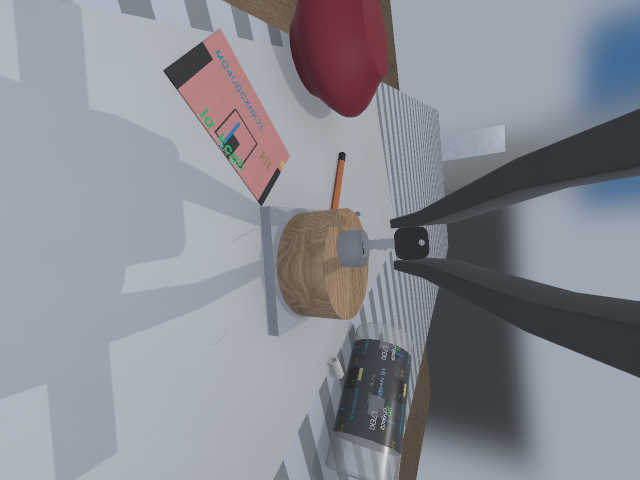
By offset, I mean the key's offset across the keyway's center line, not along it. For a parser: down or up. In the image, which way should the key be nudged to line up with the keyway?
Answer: down

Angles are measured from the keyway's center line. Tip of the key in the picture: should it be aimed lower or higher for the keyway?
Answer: higher
